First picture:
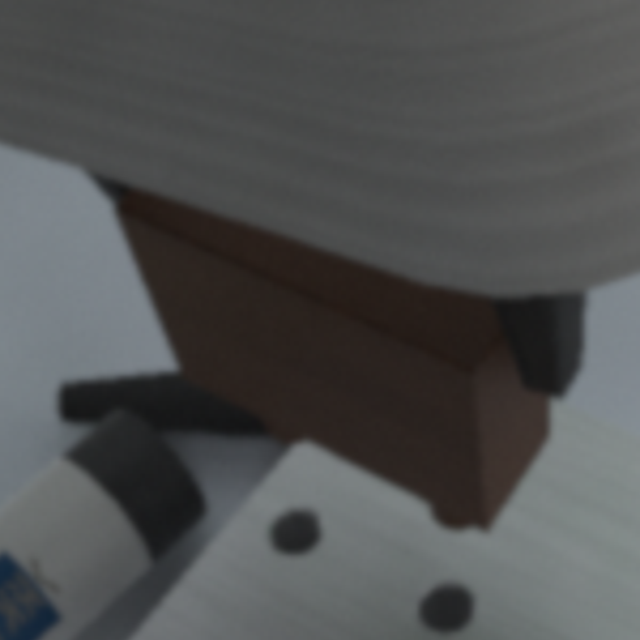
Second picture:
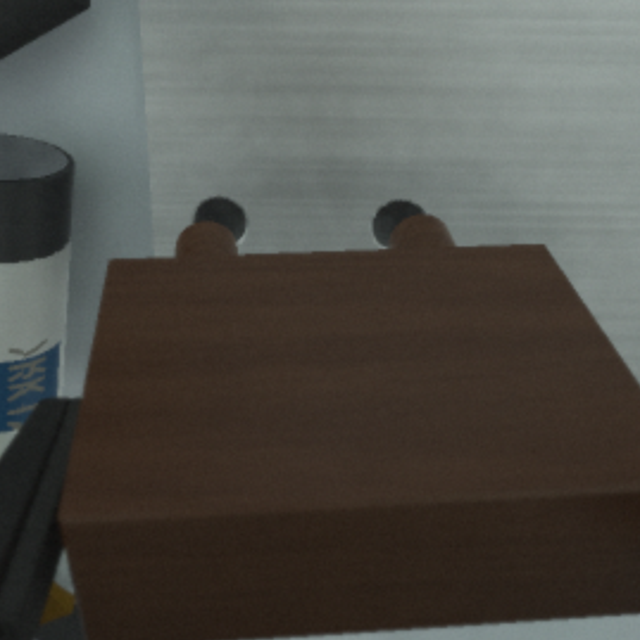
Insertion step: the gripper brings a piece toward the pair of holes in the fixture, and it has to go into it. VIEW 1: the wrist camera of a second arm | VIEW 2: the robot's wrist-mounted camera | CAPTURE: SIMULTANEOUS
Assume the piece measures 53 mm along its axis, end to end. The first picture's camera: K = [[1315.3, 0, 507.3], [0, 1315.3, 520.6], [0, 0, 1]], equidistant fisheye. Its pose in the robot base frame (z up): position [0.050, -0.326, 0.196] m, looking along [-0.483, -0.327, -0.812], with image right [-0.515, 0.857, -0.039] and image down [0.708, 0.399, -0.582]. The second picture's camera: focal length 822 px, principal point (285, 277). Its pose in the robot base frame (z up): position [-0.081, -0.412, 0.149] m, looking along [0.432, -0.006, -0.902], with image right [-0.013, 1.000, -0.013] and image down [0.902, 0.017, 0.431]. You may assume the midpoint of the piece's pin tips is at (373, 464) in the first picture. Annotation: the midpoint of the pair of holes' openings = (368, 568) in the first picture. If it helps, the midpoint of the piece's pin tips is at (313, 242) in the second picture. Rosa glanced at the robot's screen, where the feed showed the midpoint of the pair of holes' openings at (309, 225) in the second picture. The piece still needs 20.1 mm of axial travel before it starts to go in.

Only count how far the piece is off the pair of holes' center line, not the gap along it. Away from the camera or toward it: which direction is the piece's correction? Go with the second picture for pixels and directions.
Away from the camera.
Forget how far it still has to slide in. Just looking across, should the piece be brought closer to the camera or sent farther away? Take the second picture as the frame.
farther away
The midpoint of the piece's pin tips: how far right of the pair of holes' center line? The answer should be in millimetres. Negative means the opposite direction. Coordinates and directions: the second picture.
+0.5
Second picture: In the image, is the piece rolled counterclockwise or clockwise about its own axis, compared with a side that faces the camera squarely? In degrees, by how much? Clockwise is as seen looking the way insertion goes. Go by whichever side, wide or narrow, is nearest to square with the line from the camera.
clockwise, 12 deg
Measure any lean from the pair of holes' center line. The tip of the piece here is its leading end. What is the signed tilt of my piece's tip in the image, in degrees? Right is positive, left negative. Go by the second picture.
-5°
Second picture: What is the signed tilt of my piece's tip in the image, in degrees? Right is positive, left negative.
-5°
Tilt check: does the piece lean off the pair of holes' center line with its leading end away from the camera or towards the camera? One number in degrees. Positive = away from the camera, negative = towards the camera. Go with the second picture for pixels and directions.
-7
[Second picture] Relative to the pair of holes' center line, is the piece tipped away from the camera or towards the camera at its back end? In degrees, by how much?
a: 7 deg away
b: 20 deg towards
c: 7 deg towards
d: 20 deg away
a
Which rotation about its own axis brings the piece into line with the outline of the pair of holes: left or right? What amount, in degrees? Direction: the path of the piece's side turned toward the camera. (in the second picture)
right, 1 deg
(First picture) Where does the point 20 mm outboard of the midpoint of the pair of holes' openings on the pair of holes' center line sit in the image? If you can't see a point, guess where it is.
(351, 491)
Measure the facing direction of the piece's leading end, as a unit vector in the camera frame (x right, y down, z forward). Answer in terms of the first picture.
[0.02, 0.45, 0.89]
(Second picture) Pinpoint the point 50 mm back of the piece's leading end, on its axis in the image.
(376, 540)
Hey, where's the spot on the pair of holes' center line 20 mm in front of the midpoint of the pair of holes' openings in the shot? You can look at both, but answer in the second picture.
(311, 279)
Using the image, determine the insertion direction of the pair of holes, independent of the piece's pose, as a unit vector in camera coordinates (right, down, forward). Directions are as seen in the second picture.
[0.01, -0.43, 0.90]
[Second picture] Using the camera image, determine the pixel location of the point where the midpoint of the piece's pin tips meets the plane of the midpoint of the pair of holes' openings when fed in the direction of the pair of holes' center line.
(311, 192)
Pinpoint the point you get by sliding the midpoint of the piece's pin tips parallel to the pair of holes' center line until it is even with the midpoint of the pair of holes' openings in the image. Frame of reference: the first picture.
(389, 542)
